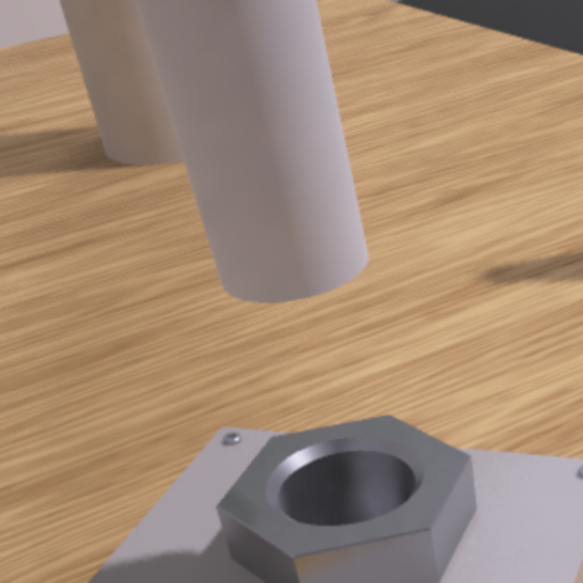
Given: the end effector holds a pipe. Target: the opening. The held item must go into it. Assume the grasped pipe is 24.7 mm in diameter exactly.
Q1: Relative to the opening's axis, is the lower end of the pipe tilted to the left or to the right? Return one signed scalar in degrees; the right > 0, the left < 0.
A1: 3
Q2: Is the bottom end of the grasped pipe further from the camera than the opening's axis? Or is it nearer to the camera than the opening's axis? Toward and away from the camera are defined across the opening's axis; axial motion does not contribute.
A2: Nearer
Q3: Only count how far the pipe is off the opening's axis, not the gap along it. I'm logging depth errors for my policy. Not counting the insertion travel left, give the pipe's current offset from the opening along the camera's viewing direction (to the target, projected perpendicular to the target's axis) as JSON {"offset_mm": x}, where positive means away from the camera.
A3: {"offset_mm": -5}
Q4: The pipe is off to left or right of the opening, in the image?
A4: Left
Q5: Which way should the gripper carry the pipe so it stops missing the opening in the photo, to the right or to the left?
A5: It should carry it to the right.
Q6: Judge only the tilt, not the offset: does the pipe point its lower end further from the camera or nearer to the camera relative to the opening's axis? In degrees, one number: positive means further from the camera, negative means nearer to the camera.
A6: 0
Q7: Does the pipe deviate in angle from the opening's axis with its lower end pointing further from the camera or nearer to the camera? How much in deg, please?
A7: 0°
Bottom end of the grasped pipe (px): (295, 268)
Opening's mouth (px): (345, 479)
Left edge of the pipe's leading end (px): (221, 283)
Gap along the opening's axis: 45 mm
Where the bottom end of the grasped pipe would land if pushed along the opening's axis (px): (341, 493)
